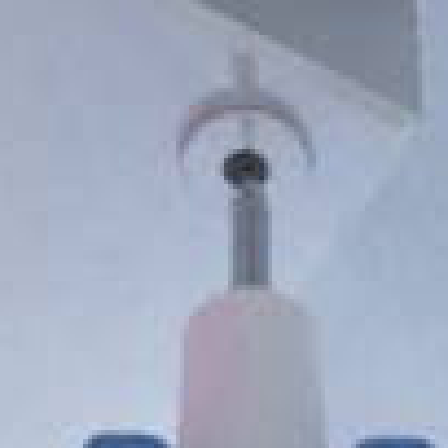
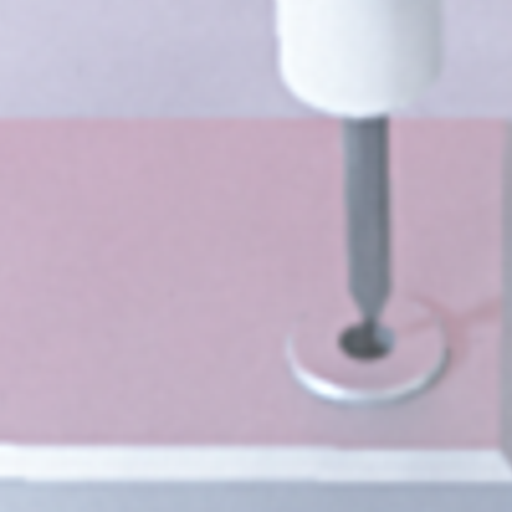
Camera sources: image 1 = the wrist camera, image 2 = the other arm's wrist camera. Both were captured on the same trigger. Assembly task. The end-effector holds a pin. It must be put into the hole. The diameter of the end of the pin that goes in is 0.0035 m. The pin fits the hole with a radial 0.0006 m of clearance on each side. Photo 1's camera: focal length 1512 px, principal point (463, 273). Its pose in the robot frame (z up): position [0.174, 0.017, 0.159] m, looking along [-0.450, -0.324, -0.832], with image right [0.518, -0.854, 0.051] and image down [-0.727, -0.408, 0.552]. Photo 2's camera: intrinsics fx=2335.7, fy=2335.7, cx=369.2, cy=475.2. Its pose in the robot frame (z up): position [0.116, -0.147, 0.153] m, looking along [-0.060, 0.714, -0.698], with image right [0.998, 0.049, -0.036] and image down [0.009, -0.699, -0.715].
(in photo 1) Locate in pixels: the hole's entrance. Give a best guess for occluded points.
(246, 170)
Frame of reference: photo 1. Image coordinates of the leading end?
(249, 173)
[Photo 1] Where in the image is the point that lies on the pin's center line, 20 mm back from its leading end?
(250, 296)
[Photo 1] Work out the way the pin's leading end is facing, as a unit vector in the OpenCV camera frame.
[-0.12, -0.57, 0.81]
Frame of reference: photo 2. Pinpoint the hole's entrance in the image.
(367, 341)
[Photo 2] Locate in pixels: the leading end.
(372, 333)
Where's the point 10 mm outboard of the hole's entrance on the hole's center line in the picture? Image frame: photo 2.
(362, 241)
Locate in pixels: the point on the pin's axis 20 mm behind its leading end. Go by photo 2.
(365, 136)
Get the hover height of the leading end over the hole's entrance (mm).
1.0
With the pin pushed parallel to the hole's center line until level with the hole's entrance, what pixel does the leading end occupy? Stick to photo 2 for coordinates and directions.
(372, 343)
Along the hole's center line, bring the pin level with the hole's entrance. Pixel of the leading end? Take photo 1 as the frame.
(250, 168)
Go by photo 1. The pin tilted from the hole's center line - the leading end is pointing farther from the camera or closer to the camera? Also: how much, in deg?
1 deg closer
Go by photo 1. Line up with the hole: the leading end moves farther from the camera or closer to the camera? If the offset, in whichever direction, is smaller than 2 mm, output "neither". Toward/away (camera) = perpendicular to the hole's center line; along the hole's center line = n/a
neither
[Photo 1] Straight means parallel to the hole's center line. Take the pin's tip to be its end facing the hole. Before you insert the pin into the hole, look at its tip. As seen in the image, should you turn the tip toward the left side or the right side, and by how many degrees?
The right side, 4 degrees
